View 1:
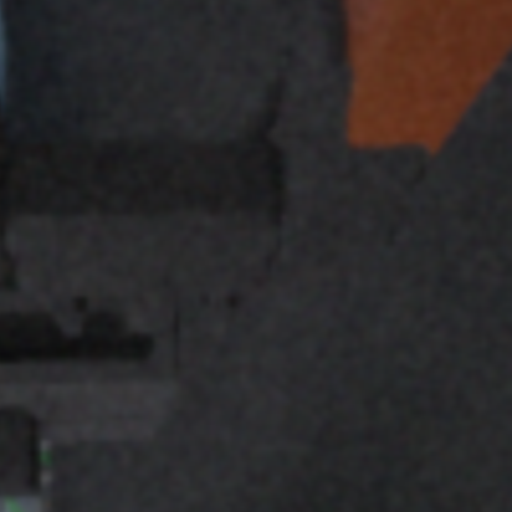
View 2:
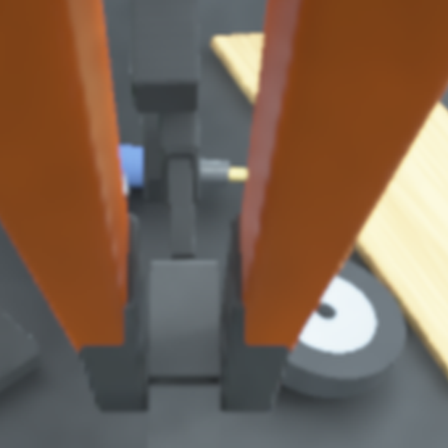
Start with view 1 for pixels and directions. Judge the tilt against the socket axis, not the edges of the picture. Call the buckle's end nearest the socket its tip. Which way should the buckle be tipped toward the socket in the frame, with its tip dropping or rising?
rising
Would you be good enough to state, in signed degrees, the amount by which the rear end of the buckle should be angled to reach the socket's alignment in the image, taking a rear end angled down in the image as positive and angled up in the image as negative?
+2°
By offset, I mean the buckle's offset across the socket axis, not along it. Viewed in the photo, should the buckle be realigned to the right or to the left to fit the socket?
Left
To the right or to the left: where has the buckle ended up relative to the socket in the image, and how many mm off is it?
To the right, 8 mm
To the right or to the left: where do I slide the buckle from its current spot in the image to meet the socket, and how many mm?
To the left, 8 mm
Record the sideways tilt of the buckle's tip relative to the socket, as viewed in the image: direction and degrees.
Right, 4°
